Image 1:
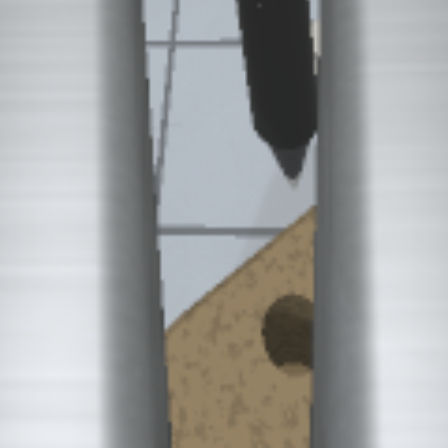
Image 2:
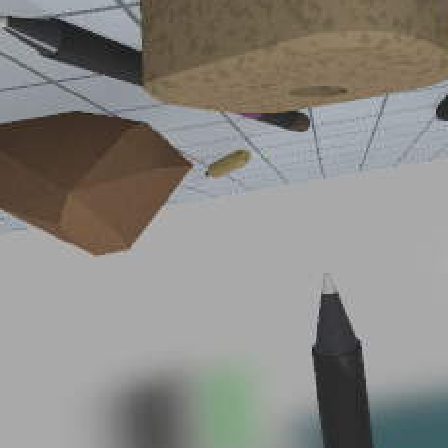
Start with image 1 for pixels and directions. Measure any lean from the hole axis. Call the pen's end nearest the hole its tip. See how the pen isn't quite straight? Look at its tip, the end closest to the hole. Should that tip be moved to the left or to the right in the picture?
Left

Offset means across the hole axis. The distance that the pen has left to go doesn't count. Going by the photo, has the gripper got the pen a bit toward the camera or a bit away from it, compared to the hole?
A bit away from the camera, 4.3 mm.

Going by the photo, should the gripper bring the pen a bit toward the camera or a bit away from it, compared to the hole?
A bit toward the camera, 4.3 mm.

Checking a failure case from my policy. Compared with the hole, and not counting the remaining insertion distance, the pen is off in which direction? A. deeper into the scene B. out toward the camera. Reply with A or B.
A

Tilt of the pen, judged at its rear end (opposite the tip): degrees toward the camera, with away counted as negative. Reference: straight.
-7°

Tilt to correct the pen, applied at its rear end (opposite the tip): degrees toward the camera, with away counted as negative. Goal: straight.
7°
